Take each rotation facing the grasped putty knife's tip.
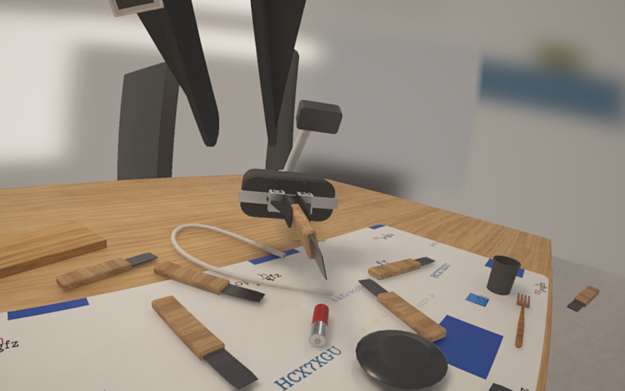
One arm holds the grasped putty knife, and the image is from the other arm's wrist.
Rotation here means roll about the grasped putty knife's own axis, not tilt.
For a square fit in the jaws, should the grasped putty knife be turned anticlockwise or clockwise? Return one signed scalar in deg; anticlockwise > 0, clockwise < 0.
-18
